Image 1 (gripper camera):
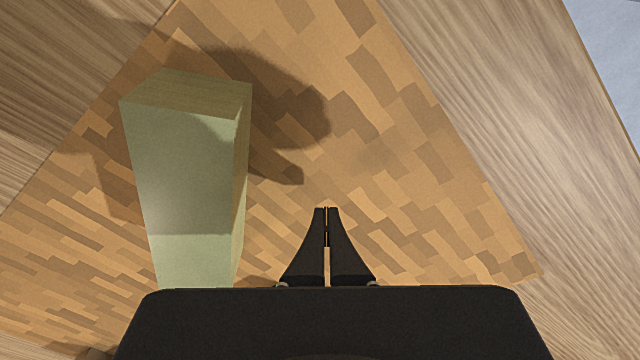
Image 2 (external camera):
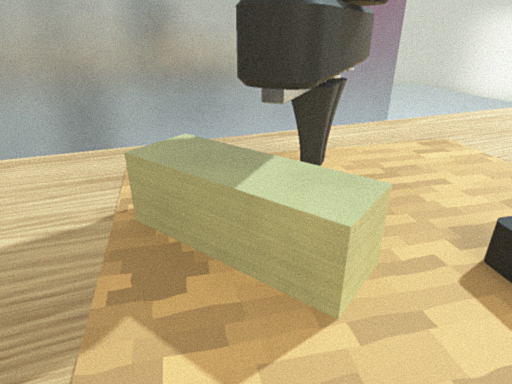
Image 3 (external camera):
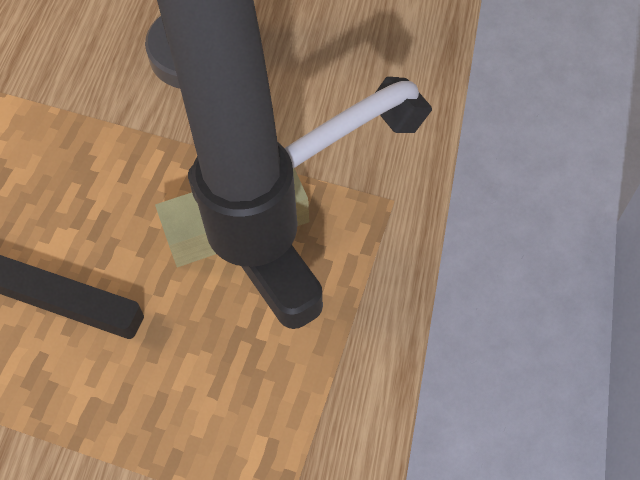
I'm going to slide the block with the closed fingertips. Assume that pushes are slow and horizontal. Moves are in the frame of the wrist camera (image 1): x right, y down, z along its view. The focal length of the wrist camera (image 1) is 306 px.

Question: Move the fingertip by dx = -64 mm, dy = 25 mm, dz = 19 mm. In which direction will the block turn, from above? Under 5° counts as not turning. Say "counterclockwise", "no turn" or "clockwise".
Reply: clockwise

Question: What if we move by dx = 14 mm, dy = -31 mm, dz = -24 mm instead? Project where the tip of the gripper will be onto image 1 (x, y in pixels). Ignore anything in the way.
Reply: (357, 152)
